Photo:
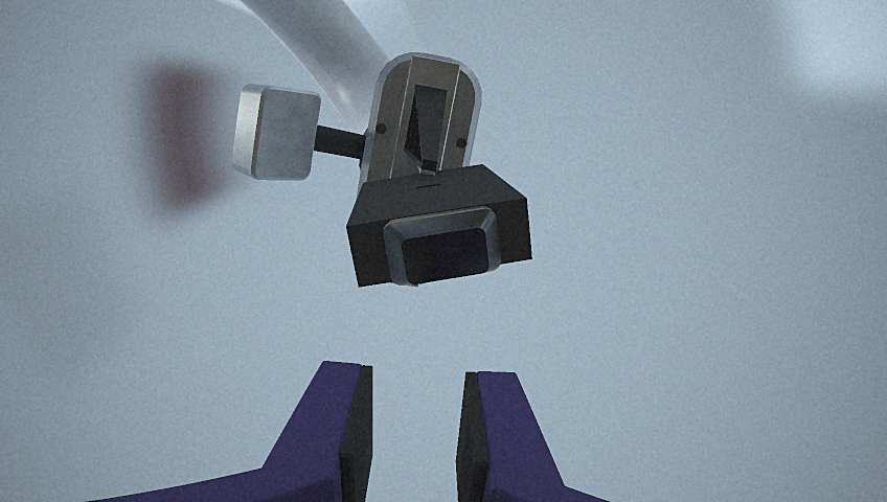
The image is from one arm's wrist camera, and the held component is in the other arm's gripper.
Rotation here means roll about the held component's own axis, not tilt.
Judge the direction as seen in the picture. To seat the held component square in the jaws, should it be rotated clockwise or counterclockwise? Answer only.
clockwise
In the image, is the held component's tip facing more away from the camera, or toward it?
toward
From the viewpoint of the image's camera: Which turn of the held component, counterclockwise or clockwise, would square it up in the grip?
clockwise
